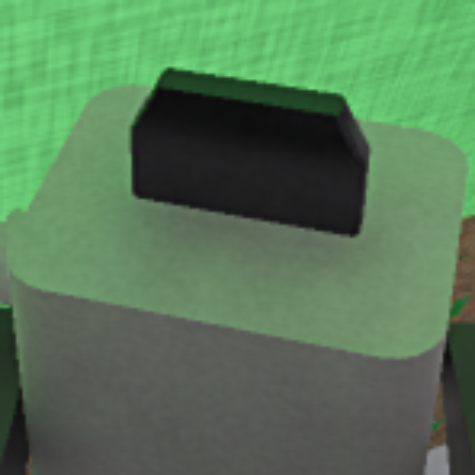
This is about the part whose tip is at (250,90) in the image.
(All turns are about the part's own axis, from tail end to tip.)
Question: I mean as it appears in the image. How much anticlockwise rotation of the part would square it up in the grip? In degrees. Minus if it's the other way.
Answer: 12
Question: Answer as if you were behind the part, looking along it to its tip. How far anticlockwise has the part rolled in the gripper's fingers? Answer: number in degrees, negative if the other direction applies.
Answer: 12
